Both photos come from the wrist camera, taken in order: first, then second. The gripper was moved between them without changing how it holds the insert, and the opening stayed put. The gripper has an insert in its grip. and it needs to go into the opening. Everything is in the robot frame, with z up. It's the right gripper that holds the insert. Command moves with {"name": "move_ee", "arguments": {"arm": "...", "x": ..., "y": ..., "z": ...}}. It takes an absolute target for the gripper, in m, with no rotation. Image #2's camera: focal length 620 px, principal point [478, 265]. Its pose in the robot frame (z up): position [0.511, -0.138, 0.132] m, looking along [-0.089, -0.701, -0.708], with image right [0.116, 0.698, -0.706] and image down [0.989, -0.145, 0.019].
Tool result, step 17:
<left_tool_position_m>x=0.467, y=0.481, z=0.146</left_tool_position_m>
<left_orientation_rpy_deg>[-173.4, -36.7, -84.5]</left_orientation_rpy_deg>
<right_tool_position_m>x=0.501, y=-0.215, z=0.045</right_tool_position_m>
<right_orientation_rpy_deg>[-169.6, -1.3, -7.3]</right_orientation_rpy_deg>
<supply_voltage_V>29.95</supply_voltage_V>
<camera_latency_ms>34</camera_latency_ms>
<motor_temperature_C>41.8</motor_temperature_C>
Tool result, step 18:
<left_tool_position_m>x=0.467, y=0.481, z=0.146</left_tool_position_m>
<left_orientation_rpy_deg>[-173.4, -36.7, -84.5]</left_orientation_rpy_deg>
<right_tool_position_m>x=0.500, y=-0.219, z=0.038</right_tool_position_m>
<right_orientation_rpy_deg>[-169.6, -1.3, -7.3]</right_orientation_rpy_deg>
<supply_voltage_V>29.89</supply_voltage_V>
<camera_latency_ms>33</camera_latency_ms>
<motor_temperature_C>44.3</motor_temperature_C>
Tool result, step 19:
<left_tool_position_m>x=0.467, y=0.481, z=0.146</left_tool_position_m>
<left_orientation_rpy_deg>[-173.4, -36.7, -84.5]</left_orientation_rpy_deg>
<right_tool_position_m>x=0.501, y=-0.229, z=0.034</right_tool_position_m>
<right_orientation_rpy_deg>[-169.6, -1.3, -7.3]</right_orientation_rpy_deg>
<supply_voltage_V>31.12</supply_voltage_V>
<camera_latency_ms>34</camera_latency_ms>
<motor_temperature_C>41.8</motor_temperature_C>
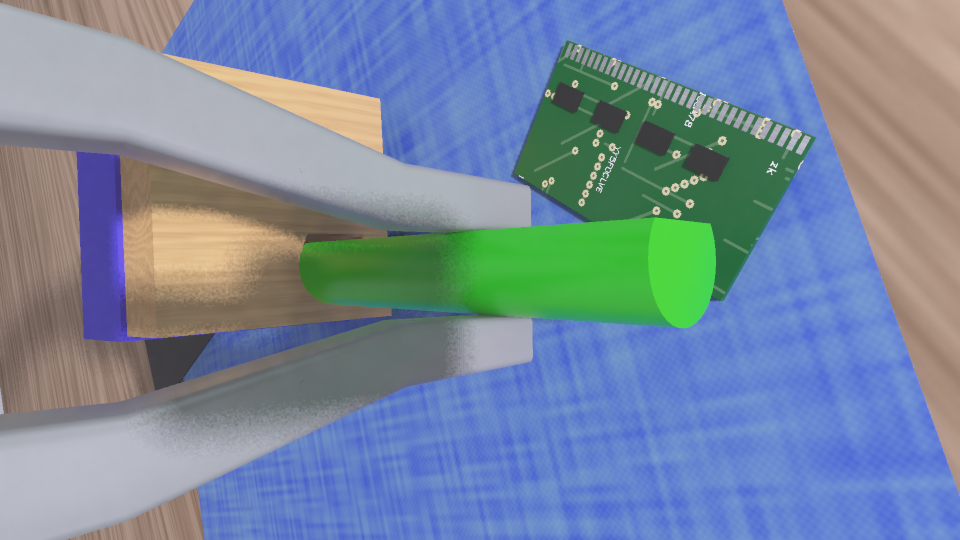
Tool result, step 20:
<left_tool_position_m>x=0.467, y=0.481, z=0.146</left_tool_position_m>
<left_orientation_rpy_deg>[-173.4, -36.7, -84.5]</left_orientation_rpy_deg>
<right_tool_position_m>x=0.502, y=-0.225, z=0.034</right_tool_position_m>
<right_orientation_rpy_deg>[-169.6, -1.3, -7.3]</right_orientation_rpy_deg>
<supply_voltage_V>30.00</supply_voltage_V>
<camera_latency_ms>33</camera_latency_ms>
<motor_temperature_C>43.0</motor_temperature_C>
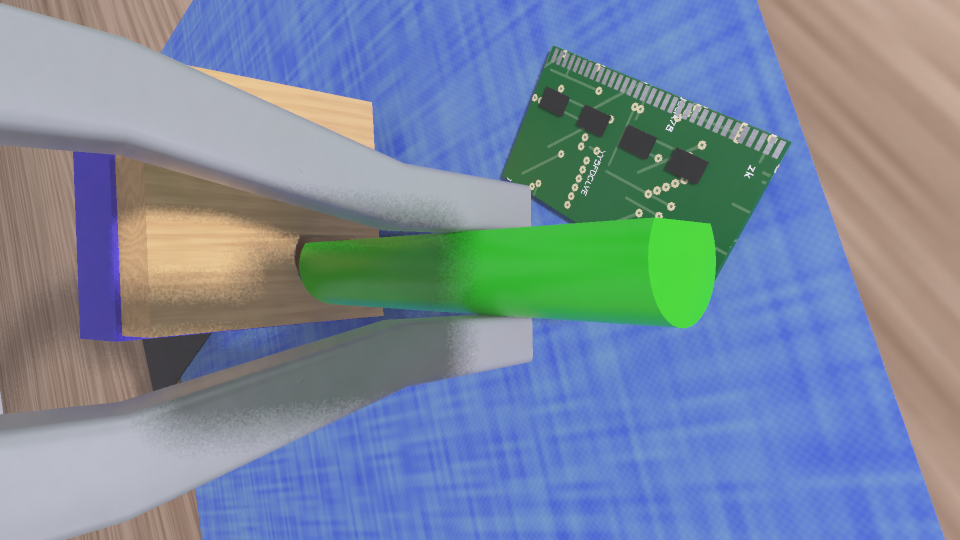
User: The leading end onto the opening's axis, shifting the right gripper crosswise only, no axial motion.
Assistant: {"name": "move_ee", "arguments": {"arm": "right", "x": 0.499, "y": -0.225, "z": 0.028}}

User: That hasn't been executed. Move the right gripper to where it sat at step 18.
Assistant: {"name": "move_ee", "arguments": {"arm": "right", "x": 0.500, "y": -0.219, "z": 0.038}}
